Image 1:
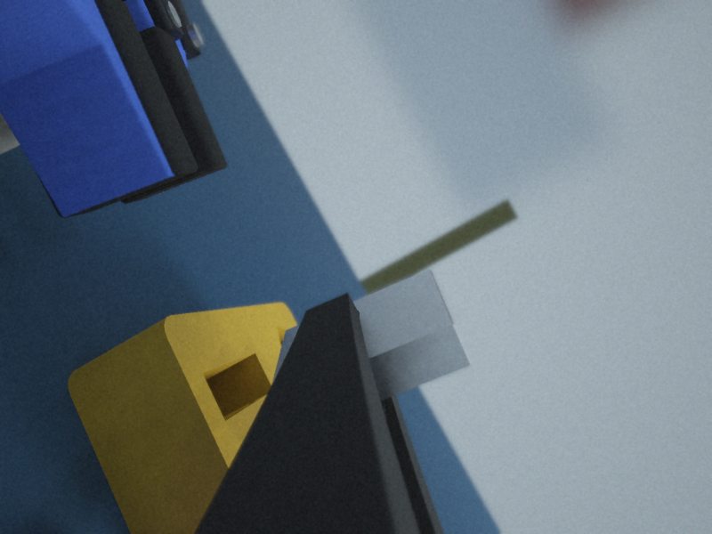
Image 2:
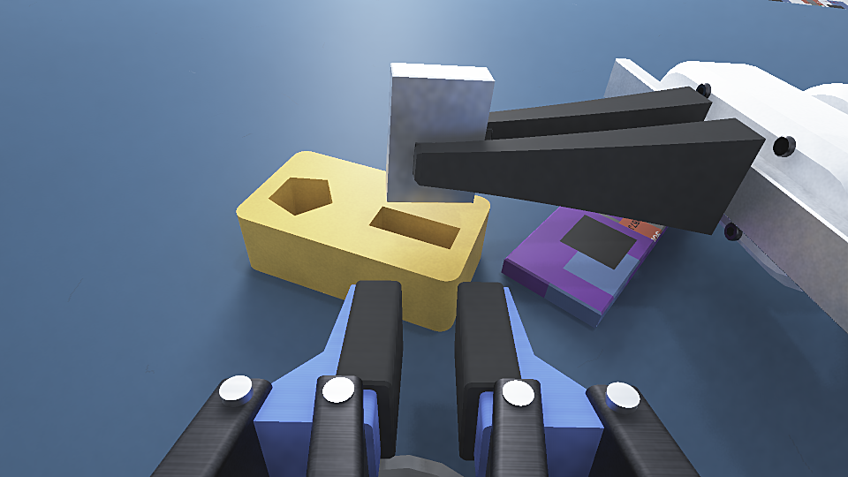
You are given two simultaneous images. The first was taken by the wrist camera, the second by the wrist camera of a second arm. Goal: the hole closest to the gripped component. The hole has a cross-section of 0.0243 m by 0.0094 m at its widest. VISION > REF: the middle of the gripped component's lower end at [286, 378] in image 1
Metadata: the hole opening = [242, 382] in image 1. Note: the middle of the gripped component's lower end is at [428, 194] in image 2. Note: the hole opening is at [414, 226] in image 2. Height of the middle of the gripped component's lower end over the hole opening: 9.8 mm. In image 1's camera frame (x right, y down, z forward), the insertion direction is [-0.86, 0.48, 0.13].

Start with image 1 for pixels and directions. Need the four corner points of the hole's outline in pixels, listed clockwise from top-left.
[202, 372], [255, 352], [273, 390], [225, 421]
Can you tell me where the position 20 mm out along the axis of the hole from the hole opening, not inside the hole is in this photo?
[326, 336]
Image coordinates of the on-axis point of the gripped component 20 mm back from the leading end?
[380, 339]
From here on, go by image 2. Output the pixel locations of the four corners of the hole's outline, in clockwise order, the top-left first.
[382, 206], [460, 228], [450, 249], [368, 225]
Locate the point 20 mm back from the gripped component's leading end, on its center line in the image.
[436, 126]
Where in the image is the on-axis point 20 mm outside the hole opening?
[417, 168]
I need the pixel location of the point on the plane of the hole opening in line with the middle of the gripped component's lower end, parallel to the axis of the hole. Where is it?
[426, 221]
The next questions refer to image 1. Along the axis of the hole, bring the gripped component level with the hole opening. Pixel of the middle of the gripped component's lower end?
[244, 400]
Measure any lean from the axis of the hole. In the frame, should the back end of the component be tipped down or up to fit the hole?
up
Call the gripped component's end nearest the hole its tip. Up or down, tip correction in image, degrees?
Down 5°
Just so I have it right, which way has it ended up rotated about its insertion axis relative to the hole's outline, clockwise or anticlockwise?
Anticlockwise
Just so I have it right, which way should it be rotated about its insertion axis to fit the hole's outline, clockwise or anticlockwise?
Clockwise
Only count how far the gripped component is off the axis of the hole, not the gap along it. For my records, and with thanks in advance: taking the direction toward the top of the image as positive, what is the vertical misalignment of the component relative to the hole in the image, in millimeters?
-3 mm
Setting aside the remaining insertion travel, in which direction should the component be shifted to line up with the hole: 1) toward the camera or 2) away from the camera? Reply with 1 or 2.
2
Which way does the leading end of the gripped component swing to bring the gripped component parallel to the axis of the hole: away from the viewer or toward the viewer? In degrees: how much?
0°
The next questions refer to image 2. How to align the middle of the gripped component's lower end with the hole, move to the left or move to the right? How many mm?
3 mm left
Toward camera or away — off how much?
2 mm away from the camera.
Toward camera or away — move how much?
2 mm toward the camera.
